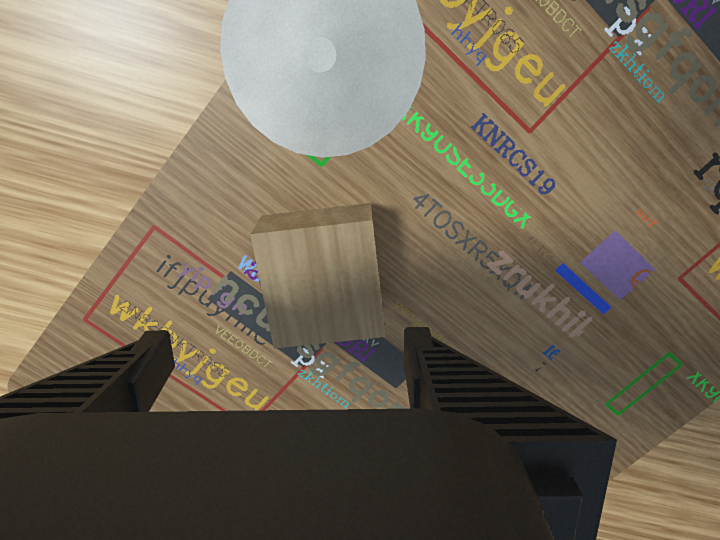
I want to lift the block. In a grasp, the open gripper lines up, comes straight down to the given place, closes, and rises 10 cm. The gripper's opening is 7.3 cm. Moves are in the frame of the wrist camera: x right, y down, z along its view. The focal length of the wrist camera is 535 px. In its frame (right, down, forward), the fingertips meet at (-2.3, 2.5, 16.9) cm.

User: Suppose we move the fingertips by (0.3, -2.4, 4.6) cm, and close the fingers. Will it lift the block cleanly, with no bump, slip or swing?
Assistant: Yes

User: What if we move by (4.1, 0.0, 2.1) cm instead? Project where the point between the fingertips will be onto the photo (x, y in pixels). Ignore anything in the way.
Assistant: (411, 338)

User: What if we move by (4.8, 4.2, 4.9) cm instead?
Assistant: (421, 434)

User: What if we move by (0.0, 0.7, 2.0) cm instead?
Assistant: (295, 359)

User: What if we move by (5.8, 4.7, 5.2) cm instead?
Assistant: (444, 442)

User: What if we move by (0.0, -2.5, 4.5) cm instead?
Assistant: (303, 269)

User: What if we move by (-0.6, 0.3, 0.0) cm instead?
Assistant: (270, 356)

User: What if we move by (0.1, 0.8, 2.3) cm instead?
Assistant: (298, 360)
